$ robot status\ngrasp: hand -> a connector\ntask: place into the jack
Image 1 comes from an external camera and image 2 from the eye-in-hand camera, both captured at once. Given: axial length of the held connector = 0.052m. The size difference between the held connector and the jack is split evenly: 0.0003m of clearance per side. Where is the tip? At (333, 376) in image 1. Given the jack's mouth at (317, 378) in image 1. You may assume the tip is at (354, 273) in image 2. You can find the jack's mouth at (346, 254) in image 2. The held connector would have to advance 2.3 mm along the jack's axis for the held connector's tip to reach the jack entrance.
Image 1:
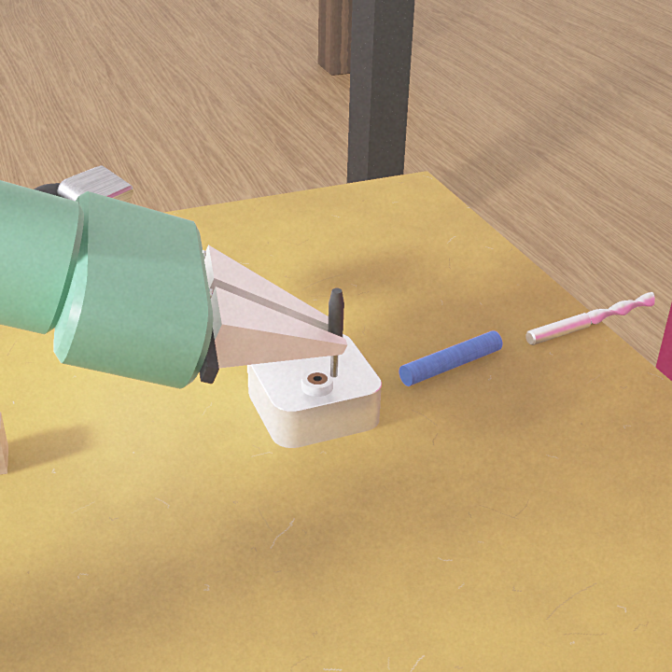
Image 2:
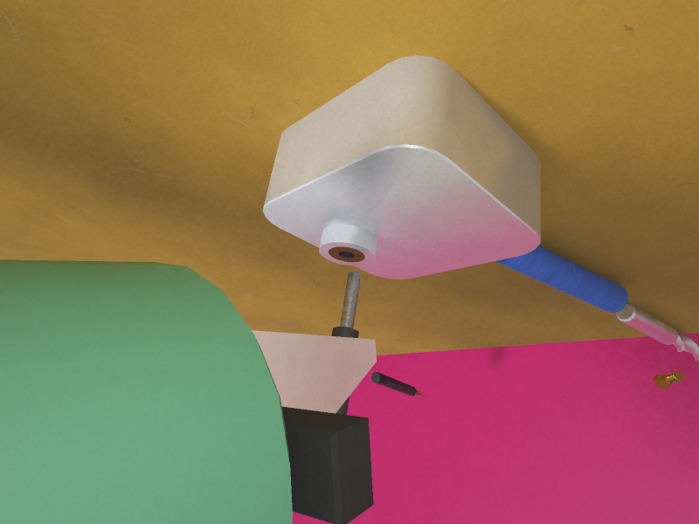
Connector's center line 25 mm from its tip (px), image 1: (335, 335)
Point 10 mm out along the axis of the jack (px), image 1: (317, 362)
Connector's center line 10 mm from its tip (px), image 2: (350, 304)
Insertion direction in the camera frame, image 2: [0.14, -0.92, 0.37]
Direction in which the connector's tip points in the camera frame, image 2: [0.15, -0.92, 0.36]
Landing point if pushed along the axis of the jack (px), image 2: (355, 266)
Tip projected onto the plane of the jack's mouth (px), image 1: (333, 379)

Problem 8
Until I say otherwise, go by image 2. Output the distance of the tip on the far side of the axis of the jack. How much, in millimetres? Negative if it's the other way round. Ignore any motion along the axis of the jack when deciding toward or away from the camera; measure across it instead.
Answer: 7.8

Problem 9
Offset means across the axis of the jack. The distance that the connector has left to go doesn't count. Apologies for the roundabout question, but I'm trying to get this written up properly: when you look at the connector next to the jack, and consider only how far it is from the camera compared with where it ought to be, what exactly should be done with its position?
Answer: Move it closer to the camera
